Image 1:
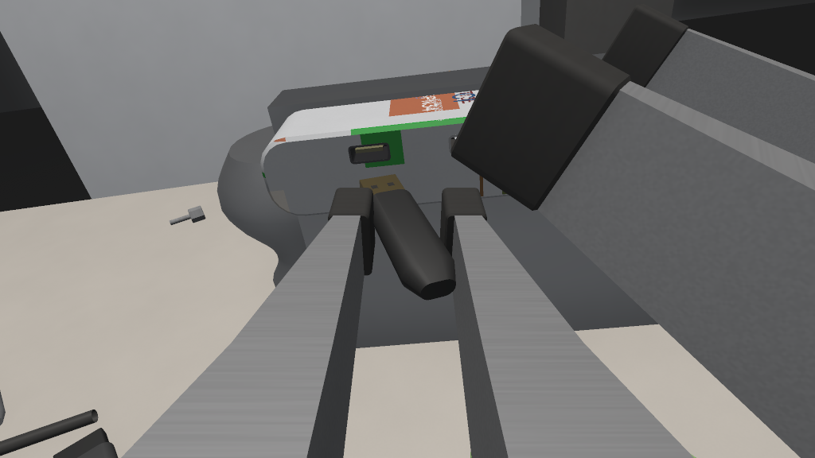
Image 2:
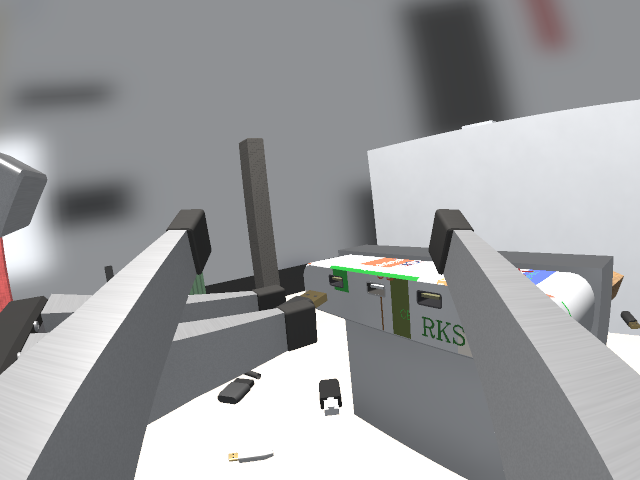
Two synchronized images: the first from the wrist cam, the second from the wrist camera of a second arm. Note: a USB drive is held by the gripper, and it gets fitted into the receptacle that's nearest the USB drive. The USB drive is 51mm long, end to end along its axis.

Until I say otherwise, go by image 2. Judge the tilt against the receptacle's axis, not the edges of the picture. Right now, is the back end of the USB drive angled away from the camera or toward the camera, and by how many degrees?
Toward the camera, 16.2 degrees
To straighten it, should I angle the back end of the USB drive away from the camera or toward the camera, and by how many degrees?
Away from the camera, 16.2 degrees
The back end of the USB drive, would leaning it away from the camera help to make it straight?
Yes
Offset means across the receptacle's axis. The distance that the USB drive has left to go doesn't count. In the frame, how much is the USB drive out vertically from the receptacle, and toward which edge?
5 mm, toward the bottom edge
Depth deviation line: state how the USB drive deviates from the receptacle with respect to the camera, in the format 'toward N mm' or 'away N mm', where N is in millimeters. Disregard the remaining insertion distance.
toward 2 mm
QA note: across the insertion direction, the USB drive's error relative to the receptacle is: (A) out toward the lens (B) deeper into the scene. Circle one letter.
A
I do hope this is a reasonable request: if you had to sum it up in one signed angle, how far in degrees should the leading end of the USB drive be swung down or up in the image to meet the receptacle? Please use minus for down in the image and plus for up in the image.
-12.2°
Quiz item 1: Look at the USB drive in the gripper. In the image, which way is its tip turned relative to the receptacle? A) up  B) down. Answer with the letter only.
A
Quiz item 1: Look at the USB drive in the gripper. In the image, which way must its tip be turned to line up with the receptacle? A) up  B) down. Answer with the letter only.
B
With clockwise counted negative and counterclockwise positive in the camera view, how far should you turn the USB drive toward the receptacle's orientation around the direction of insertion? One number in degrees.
+6.4°
